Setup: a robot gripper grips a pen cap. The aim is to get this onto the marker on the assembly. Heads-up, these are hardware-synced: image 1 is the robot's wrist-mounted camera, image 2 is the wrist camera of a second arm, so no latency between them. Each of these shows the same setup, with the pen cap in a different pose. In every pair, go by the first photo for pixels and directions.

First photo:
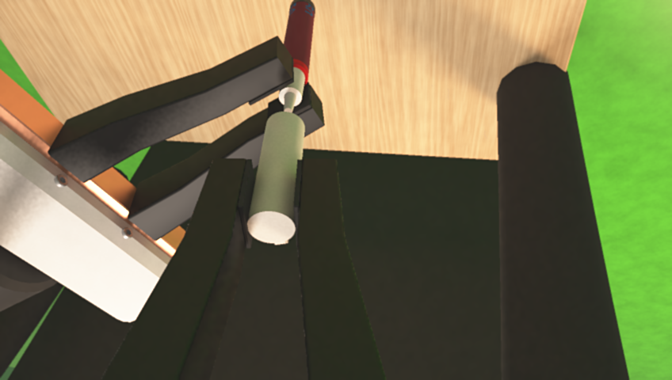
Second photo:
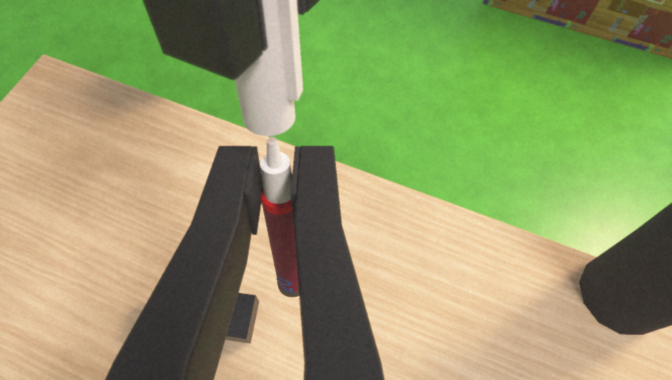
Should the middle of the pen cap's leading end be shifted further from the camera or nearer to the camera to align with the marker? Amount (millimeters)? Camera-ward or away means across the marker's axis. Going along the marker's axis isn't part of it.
Nearer, 0.5 mm
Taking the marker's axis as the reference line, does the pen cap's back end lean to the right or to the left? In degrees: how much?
0.0°

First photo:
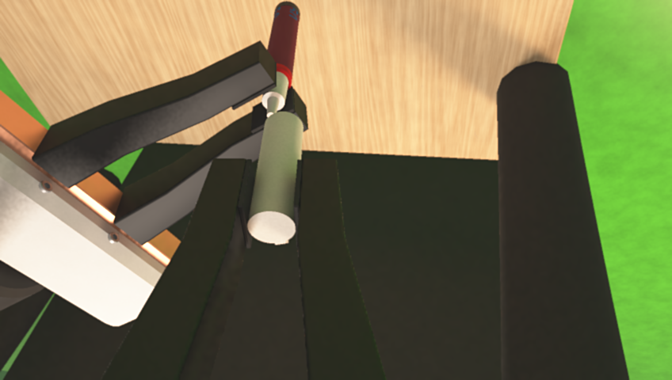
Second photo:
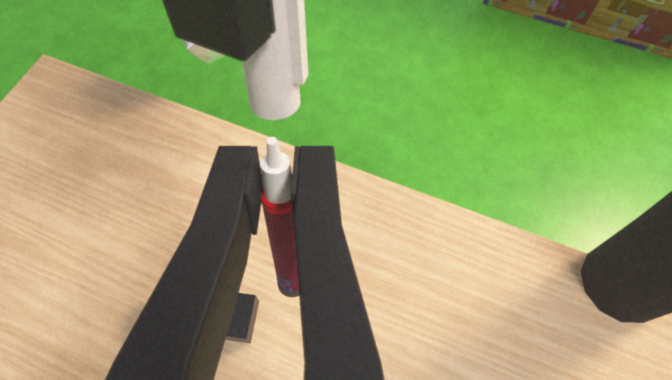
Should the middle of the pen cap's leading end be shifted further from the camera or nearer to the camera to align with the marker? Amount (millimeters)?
Further, 2.4 mm
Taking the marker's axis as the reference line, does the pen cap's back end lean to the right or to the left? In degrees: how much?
0.0°
